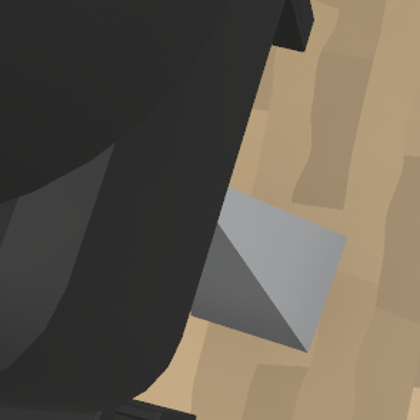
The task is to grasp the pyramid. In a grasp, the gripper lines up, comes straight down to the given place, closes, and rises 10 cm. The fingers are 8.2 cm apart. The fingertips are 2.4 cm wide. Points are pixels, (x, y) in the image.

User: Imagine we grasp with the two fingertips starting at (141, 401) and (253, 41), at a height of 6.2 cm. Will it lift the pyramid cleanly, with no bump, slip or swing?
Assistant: Yes.
